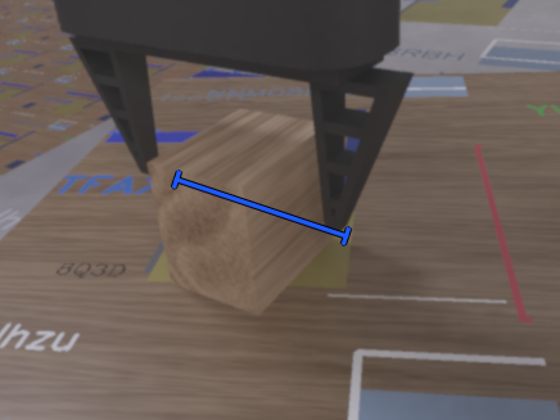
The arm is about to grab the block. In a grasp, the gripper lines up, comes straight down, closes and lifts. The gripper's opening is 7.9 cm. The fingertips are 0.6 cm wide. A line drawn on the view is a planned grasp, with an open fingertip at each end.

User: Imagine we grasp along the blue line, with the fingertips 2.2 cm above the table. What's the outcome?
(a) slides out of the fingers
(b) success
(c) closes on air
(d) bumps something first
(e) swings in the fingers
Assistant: b
